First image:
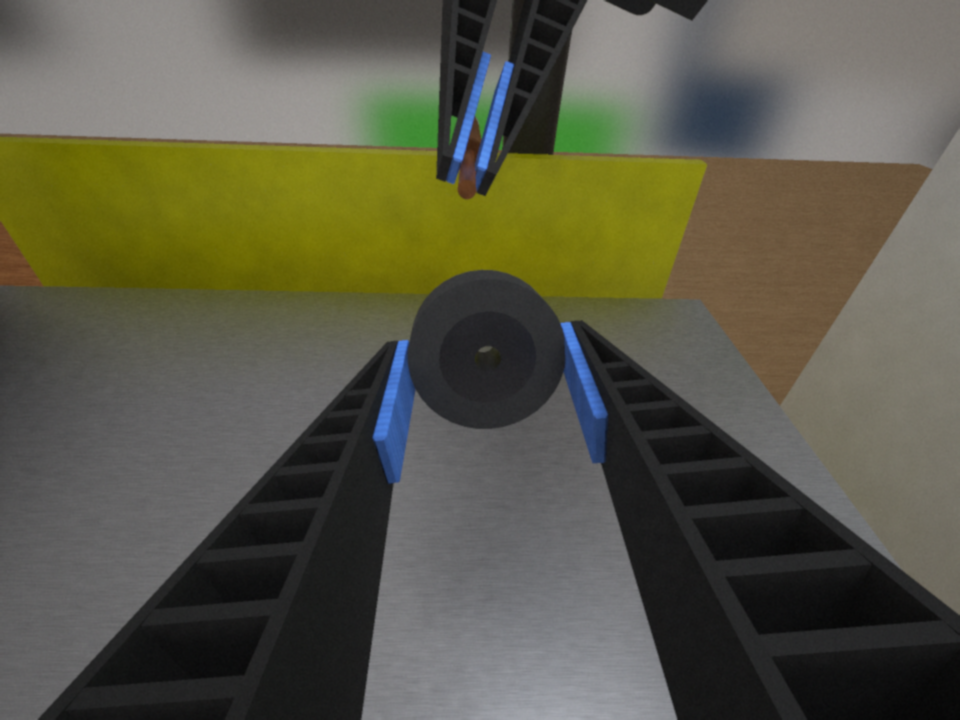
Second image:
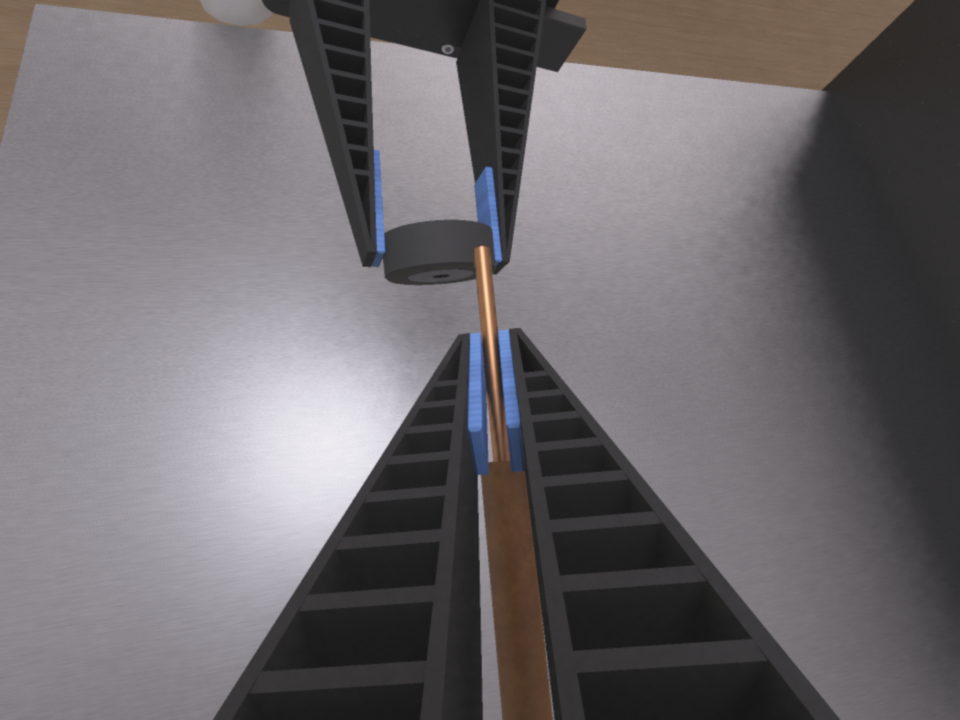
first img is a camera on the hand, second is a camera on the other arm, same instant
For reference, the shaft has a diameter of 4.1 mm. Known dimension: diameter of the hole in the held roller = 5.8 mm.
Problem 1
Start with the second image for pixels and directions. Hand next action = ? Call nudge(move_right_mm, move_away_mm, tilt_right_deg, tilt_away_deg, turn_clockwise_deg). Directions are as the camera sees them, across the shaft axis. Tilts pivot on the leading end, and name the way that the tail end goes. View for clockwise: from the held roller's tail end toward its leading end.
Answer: nudge(11.8, -32.3, 0, 12, 0)
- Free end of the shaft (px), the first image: [466, 189]
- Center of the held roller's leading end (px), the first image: [483, 340]
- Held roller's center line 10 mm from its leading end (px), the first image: [486, 354]
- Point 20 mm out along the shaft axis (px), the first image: [466, 213]
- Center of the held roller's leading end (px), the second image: [441, 276]
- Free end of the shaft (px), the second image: [481, 250]
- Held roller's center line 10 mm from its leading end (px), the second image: [438, 244]
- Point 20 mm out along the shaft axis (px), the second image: [474, 176]
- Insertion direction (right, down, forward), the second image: [0.09, 0.98, -0.18]
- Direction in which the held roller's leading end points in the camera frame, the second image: [0.09, 1.00, 0.02]
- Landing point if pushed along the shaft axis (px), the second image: [442, 296]
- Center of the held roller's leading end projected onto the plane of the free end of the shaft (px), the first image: [482, 327]
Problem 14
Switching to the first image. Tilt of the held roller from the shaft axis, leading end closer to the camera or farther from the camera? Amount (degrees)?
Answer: Farther, 11°
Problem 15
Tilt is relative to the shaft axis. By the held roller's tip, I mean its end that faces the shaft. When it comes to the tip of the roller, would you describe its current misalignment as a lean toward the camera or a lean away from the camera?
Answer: Away
